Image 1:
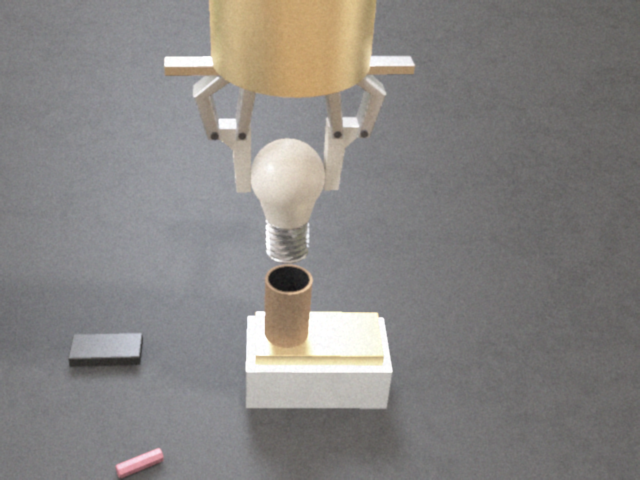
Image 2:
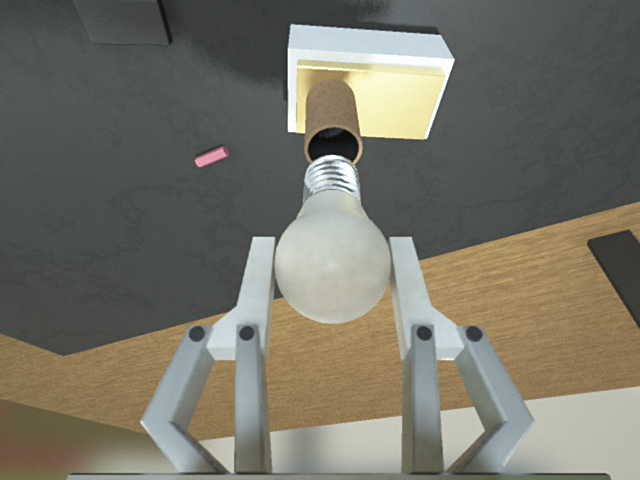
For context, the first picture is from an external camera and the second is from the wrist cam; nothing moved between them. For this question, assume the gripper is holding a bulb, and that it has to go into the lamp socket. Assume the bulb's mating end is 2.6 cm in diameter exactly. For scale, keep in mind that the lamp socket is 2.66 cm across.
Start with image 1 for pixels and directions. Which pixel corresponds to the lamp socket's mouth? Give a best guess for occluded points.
(288,279)

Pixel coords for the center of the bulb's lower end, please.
(287,252)

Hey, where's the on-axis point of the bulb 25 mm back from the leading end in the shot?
(287,218)

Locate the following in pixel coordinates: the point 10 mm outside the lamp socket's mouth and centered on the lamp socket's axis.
(289,266)

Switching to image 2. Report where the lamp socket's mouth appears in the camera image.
(333,149)

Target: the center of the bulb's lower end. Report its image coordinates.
(331,176)

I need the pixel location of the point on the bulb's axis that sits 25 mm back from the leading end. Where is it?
(332,212)

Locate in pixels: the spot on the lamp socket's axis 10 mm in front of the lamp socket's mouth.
(334,162)

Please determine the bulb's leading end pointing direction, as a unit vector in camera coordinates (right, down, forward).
[0.02, -0.73, 0.68]

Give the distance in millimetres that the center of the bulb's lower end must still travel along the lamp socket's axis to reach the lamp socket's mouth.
20.9 mm

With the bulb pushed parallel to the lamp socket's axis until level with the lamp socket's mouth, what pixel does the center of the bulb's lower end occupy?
(330,149)

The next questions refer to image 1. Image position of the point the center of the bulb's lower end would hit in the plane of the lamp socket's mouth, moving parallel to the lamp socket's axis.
(286,279)

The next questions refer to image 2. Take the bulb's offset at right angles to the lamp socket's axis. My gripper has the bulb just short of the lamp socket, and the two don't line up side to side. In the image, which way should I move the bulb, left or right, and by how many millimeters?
Right, 1.5 mm

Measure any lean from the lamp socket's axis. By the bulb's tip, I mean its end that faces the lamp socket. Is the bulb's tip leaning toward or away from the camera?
It's leaning away from the camera.

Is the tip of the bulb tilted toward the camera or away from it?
away

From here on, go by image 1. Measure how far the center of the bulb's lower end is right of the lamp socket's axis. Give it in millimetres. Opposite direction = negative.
-1.5

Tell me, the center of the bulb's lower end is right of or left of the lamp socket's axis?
left
